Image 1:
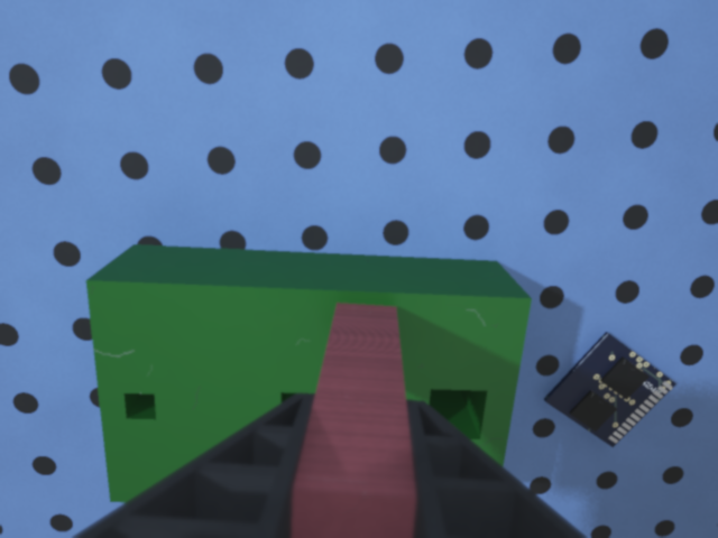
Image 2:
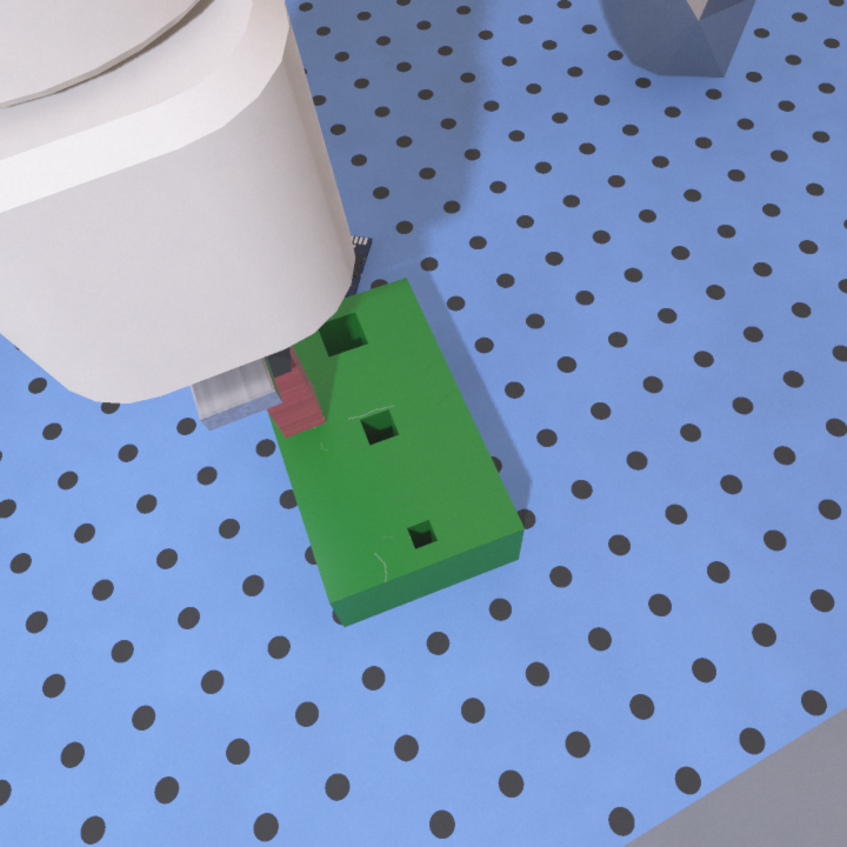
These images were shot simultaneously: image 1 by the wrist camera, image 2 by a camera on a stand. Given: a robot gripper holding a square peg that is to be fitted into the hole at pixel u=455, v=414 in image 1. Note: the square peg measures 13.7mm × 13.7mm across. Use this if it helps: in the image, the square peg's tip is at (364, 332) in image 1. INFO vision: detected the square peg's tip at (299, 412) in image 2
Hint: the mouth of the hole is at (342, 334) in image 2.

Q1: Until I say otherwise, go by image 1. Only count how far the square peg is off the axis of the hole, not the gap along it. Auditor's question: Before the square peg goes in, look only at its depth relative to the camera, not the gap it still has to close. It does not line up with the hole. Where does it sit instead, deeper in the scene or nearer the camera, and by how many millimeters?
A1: Nearer the camera, 28.6 mm
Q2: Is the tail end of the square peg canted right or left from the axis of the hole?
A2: left
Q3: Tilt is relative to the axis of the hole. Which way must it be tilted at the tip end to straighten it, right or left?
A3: left
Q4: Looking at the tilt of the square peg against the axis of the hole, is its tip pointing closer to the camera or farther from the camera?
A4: farther
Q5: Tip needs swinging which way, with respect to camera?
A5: Toward the camera.
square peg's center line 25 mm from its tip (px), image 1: (361, 380)
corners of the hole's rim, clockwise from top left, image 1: (430, 389), (487, 390), (480, 439), (425, 438)
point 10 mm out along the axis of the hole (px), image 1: (464, 439)
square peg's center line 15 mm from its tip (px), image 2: (288, 392)
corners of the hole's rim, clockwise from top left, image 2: (316, 325), (355, 312), (368, 343), (328, 357)
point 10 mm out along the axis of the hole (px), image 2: (337, 317)
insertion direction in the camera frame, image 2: [0.05, 0.47, 0.88]
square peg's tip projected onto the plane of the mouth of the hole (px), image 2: (300, 413)
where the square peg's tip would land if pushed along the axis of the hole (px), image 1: (364, 330)
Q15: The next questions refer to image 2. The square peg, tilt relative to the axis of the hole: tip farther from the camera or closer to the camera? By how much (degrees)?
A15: 4° farther
